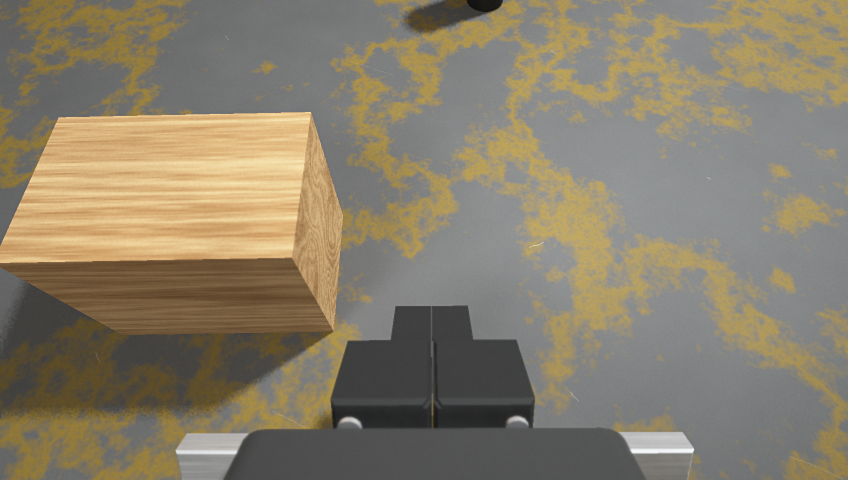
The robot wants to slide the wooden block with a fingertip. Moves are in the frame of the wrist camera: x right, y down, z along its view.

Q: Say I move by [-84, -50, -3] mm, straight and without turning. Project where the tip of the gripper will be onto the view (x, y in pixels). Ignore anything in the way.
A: [155, 172]

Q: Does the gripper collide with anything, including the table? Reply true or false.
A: true

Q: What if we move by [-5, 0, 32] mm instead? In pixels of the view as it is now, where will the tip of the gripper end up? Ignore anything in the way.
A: [418, 320]

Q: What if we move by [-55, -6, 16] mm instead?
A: [269, 309]

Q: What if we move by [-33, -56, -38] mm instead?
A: [292, 129]

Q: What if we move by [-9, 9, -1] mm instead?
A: [401, 367]

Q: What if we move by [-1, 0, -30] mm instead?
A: [428, 360]

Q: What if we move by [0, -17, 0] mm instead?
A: [431, 283]

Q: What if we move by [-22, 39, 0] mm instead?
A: [362, 463]
